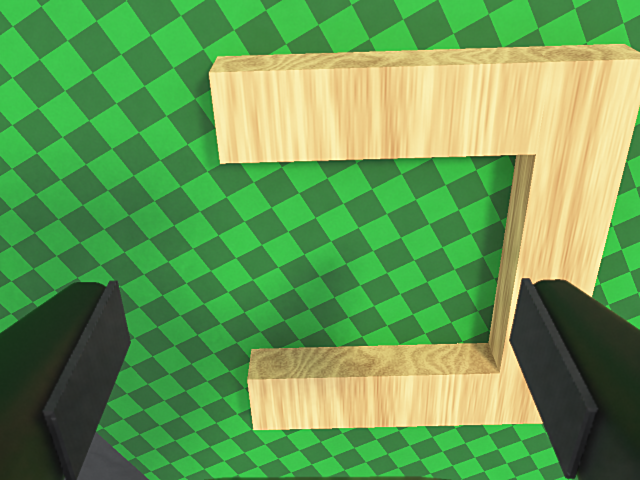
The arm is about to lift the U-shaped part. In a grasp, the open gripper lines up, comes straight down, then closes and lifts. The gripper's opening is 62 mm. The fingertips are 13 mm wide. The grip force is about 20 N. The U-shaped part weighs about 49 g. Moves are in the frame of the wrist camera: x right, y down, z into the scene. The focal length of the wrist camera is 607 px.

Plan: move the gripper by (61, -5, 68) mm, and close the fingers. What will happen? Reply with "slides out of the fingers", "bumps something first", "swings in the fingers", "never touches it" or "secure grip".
secure grip

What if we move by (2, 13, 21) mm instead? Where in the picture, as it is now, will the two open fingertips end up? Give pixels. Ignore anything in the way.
(172, 363) and (491, 361)

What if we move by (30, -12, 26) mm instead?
(314, 236) and (620, 234)

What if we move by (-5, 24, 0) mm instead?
(93, 459) and (482, 457)

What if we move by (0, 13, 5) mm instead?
(134, 385) and (504, 383)
